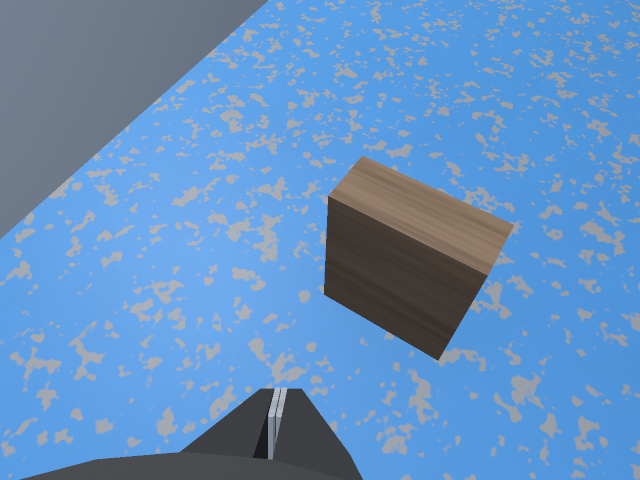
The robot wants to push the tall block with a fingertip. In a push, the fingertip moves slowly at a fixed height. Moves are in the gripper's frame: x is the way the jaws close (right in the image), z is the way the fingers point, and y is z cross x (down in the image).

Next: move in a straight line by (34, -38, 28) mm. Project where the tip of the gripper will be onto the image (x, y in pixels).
(375, 284)

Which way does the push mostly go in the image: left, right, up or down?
up

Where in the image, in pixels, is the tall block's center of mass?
(403, 265)

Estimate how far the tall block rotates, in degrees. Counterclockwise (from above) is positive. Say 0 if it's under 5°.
-28
